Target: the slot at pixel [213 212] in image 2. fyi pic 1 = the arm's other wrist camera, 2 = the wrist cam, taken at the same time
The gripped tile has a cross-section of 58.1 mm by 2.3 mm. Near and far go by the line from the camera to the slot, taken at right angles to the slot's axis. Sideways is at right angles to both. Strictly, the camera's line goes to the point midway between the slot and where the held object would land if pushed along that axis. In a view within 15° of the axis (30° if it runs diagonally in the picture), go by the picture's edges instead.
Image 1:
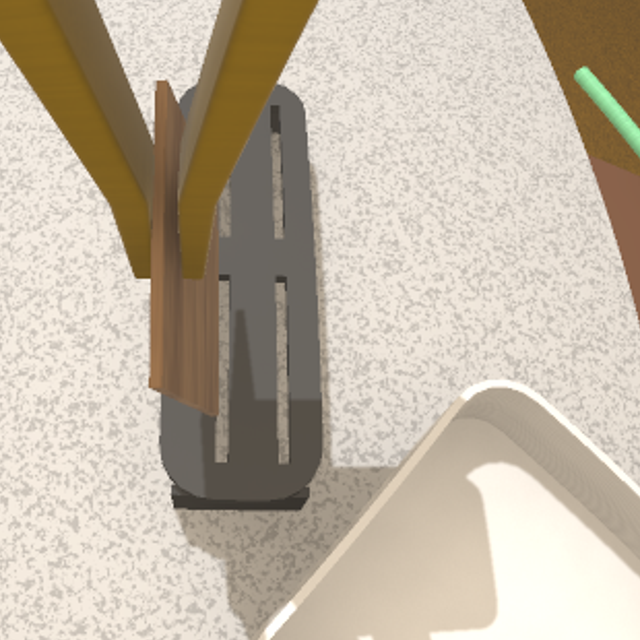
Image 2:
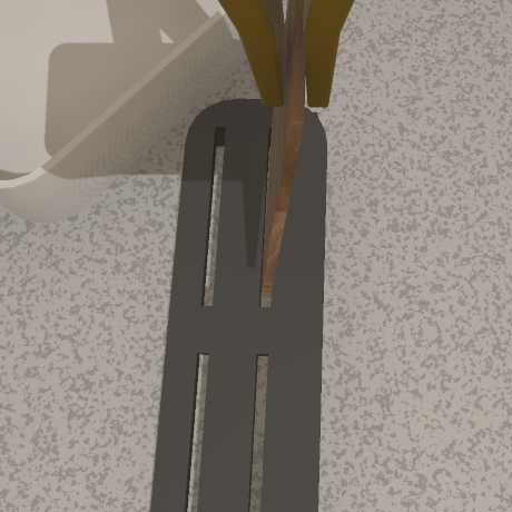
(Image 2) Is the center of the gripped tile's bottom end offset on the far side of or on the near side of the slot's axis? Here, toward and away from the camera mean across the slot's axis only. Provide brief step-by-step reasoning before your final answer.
Image 2: lower end at (271, 201), slot at (213, 212)
Image 1: lower end at (214, 303), slot at (283, 364)
Let g be the gap along the axis, d the offset away from image 2's camera, and s the offset to the right in image 2
s ≈ 16.6 mm
In image 2 it looks -3.8 mm out along the axis: 0.39 g + 0.91 d - 0.1 s = -3.8
In image 1 it looks 10.7 mm out along the axis: 0.41 g - 0.73 d - 0.55 s = 10.7
Solving: g = 25.1 mm, d = -13.1 mm
Final answer: near side
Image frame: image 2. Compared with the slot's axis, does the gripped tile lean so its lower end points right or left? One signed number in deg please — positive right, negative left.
-14
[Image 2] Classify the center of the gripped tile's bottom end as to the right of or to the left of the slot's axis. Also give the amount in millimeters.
right, 16.6 mm
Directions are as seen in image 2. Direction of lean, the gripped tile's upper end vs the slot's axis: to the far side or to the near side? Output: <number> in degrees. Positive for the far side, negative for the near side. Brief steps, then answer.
Lower end at (271, 201)
50 mm back along its center line: (293, 57)
If it were straight, that would be at (248, 105)
The difference has a component of 37.9 px to the far side
At about 4.48 px/mm, that's 37.9 / 4.48 = 8.5 mm
Its upper end leans asin(8.5 / 50) = 10° that way, so its lower end points to the near side
Final answer: 10
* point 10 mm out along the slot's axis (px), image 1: (286, 350)
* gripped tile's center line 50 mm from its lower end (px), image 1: (172, 243)
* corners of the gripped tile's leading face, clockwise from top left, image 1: (209, 200), (218, 200), (218, 414), (209, 414)
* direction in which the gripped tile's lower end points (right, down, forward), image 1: [0.16, 0.03, 0.99]
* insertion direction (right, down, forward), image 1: [-0.01, 0.28, 0.96]
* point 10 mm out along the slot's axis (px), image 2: (207, 200)
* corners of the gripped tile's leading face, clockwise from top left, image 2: (271, 121), (279, 122), (270, 296), (261, 295)
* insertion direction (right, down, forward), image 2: [-0.01, 0.28, 0.96]
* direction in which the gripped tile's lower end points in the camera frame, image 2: [-0.18, 0.50, 0.85]
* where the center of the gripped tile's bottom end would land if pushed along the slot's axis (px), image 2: (278, 232)
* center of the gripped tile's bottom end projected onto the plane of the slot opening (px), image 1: (213, 344)
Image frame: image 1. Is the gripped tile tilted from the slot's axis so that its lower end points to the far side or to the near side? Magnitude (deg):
far side, 16 degrees
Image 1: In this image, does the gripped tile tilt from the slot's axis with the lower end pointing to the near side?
no
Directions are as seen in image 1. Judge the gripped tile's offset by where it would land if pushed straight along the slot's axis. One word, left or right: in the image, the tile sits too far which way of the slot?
left
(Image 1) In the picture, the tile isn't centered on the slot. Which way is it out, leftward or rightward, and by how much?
Leftward, 20.9 mm
